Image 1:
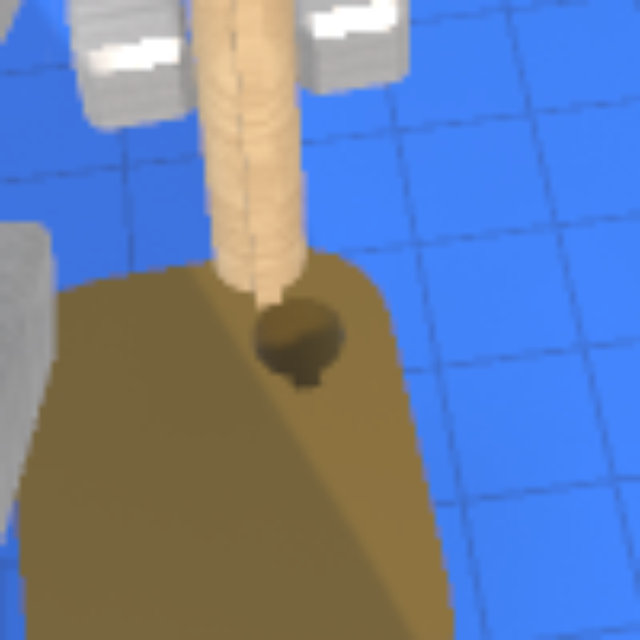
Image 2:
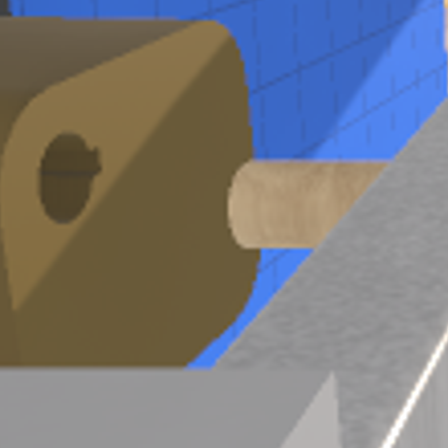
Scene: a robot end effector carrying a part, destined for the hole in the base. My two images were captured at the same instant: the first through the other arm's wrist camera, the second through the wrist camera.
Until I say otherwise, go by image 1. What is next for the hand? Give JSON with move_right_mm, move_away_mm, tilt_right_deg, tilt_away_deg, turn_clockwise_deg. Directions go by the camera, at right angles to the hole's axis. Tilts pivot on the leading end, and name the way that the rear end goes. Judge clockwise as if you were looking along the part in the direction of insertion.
{"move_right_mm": 3.1, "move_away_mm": 1.6, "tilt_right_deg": -2, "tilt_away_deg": -2, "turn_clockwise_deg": 0}

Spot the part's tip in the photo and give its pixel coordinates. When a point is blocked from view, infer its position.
[260, 254]

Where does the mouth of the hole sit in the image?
[298, 337]

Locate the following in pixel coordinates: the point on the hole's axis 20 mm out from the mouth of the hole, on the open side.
[287, 241]

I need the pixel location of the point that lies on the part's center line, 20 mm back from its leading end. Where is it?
[251, 141]

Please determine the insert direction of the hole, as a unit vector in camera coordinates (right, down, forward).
[0.04, 0.66, 0.75]

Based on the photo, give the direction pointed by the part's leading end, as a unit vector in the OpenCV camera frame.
[0.02, 0.69, 0.73]

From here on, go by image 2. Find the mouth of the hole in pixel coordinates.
[66, 177]

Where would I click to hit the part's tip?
[250, 204]

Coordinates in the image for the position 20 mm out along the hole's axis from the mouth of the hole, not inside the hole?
[237, 182]

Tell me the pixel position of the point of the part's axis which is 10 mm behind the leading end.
[334, 205]

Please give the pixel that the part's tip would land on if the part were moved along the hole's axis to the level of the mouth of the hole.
[77, 199]

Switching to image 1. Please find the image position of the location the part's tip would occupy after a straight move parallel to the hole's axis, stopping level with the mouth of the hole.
[273, 352]
